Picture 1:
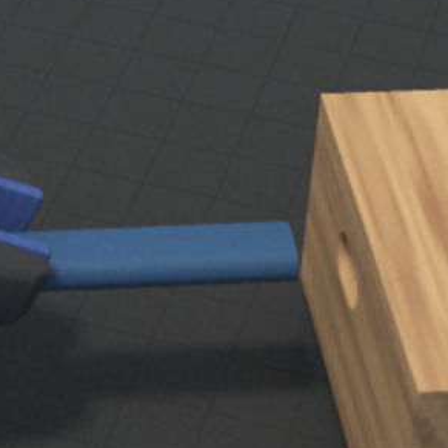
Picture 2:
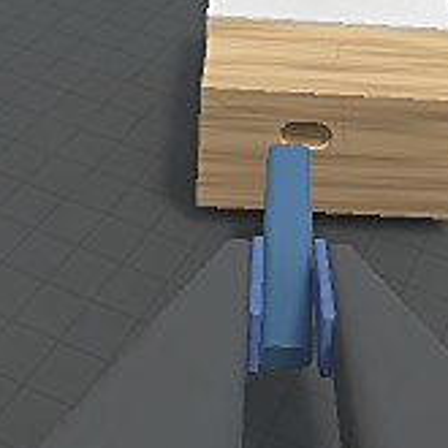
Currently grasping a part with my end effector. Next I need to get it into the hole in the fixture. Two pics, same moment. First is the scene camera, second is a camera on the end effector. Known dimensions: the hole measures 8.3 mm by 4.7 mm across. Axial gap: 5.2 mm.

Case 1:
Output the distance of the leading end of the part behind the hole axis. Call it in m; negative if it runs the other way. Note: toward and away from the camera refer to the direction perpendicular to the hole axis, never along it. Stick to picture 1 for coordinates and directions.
+0.0019
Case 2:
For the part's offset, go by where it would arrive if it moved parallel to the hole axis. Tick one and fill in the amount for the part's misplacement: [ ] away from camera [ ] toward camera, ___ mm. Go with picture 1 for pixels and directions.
Away from camera, 1.9 mm
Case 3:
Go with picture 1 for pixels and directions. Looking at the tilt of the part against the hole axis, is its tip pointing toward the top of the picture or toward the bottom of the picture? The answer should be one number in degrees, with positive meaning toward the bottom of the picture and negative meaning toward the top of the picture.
0
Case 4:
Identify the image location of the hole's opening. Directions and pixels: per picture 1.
(347, 269)
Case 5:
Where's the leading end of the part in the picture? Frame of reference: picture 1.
(291, 251)
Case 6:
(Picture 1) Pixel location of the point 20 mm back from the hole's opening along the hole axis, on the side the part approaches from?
(148, 277)
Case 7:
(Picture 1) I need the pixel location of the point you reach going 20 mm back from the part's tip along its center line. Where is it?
(93, 259)
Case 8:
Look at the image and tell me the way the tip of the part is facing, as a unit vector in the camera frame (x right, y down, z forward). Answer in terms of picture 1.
[1.00, -0.03, 0.08]
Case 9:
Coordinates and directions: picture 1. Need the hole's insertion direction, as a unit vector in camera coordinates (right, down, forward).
[1.00, -0.03, 0.09]
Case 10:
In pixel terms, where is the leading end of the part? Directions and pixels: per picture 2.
(288, 153)
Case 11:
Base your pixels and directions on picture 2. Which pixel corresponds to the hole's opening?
(305, 135)
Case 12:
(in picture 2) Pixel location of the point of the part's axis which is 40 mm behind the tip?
(285, 353)
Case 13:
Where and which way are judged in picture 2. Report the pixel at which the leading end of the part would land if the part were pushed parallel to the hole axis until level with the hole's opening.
(289, 133)
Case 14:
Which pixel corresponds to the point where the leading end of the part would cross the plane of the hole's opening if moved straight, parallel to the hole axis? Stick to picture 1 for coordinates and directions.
(342, 249)
